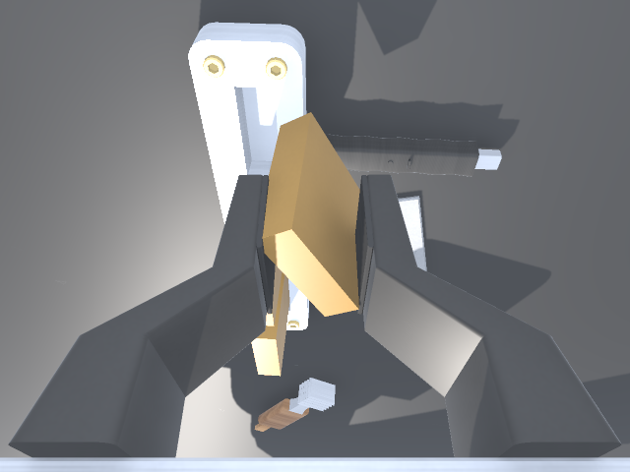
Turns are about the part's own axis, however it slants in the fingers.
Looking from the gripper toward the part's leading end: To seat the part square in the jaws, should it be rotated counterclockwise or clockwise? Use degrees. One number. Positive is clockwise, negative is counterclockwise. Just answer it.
29
